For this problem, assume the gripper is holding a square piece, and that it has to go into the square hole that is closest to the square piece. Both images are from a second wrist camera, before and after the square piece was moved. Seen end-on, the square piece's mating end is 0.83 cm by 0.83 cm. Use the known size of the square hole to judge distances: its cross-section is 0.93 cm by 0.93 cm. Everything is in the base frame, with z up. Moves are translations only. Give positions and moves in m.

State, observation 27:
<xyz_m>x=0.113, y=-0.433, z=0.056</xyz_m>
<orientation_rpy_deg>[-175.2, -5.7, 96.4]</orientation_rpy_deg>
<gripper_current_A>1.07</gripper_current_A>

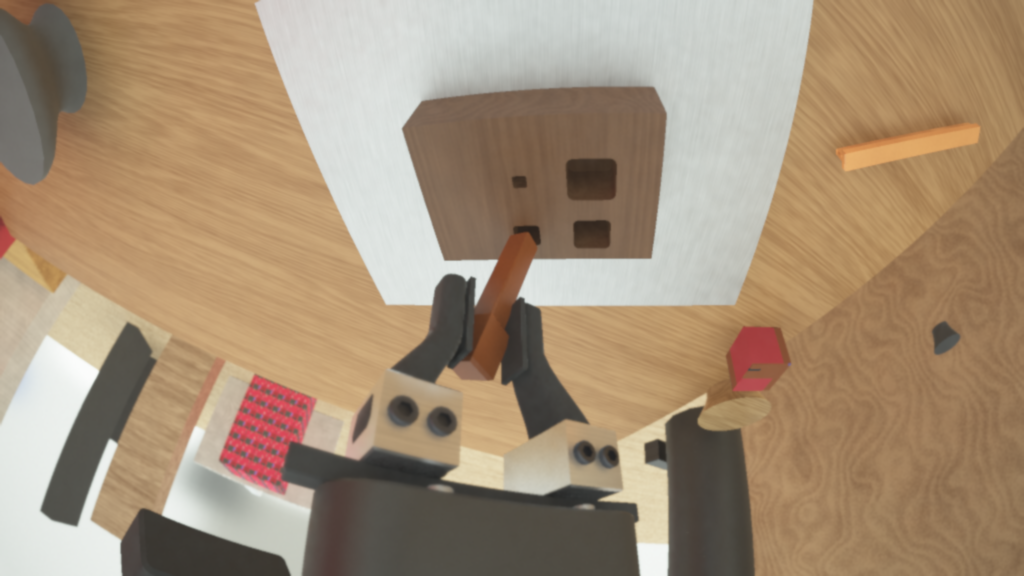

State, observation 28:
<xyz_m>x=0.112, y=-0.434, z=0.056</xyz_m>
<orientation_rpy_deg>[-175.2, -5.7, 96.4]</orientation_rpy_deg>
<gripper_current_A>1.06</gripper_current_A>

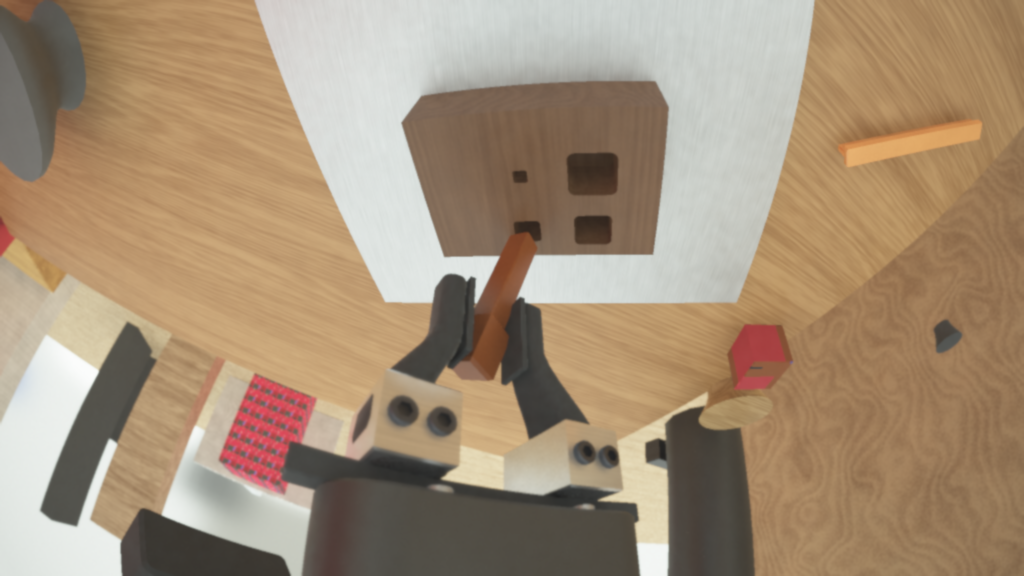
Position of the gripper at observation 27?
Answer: x=0.113, y=-0.433, z=0.056
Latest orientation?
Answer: [-175.2, -5.7, 96.4]
